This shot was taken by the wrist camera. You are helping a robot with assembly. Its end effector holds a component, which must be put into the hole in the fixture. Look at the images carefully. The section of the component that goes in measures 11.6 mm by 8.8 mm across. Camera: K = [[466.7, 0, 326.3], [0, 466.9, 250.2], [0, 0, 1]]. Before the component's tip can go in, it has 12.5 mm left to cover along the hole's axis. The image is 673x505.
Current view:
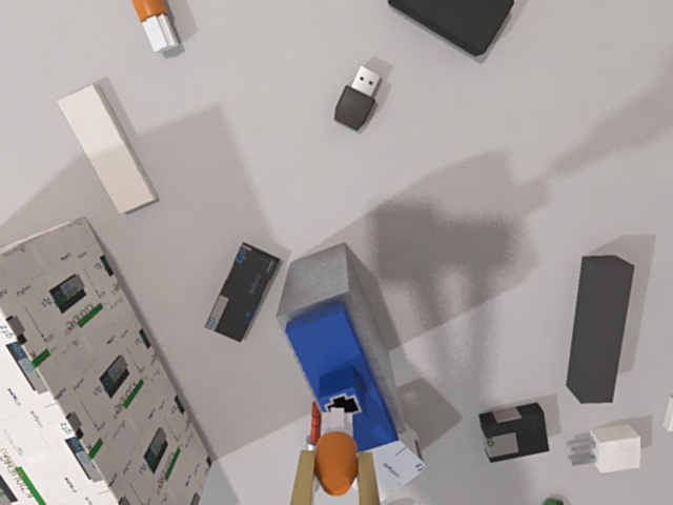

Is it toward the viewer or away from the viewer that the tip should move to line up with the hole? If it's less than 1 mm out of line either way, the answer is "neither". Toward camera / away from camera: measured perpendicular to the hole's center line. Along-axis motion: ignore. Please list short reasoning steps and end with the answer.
Tip at [337, 419], hole at [343, 408]
Gap along the axis ≈ 12.5 mm
Pushed straight in, it lands at [336, 400]
Its miss has a component of 8.2 px toward the viewer
Scale that way ≈ 2.05 px/mm
Offset = 8.2 / 2.05 = 4.0 mm
Answer: away
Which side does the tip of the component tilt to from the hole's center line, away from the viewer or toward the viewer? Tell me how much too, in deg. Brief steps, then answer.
Tip at [337, 419]
30 mm back along its center line: [336, 479]
If it were straight, that would be at [337, 478]
The difference has a component of 0.7 px away from the viewer
At about 2.45 px/mm, that's 0.7 / 2.45 = 0.3 mm
Its back end leans asin(0.3 / 30) = 1° that way, so its tip points toward the viewer
Answer: toward, 1 degree
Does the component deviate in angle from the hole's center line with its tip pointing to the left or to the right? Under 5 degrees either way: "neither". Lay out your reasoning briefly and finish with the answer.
Tip at [337, 419]
30 mm back along its center line: [336, 479]
If it were straight, that would be at [337, 478]
The difference has a component of 1.9 px to the left
At about 3.04 px/mm, that's 1.9 / 3.04 = 0.6 mm
Its back end leans asin(0.6 / 30) = 1° that way, so its tip points to the right
Answer: neither
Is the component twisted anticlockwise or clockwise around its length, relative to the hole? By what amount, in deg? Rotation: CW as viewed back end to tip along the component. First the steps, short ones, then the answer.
Across its tip, its midline runs from [322, 419] to [351, 419]
Matched to the hole, that would run from [323, 423] to [350, 415]
So it's rolled about 22° clockwise
Answer: clockwise, 22 degrees
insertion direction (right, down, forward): [0.01, -0.30, 0.95]
